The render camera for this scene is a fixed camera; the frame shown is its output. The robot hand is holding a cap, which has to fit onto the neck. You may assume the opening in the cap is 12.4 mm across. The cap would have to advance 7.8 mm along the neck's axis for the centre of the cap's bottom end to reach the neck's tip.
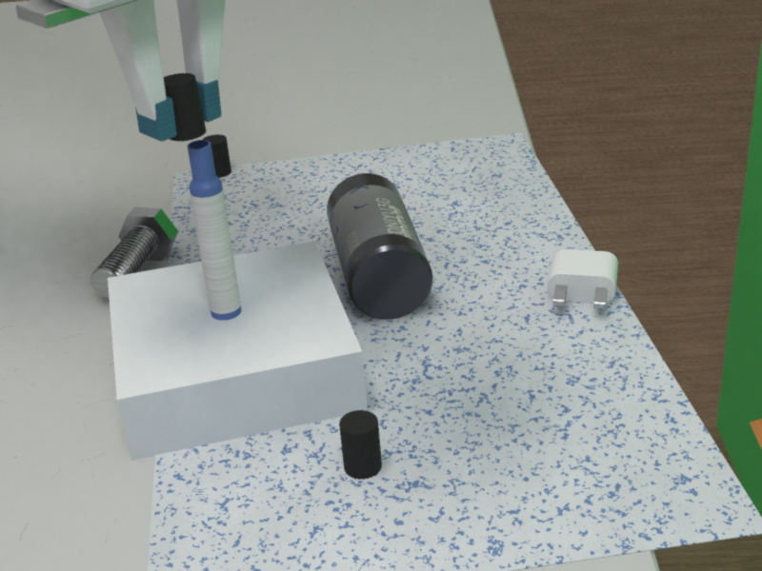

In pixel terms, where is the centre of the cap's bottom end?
x=187, y=134
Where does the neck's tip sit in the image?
x=198, y=144
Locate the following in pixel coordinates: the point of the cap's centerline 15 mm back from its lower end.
x=180, y=103
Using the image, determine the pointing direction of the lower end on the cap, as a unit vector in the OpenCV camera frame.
[0.11, 0.87, 0.48]
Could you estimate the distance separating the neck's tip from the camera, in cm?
52.7 cm
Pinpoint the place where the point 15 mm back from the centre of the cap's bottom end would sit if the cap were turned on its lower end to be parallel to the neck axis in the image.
x=182, y=103
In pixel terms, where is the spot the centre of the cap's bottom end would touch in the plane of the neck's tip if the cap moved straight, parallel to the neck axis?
x=189, y=149
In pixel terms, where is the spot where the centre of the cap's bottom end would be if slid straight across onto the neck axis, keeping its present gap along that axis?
x=196, y=128
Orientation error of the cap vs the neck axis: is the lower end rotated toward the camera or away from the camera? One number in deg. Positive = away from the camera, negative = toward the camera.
-3
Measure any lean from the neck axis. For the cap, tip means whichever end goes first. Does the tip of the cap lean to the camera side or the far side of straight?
It leans to the camera side, by 3°.
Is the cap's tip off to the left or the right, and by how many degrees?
The right, 2°
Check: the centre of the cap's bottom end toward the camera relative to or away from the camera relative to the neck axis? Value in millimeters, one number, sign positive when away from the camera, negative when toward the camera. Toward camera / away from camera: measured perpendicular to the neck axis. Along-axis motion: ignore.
-4.8
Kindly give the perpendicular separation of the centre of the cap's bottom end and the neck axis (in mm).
6.5
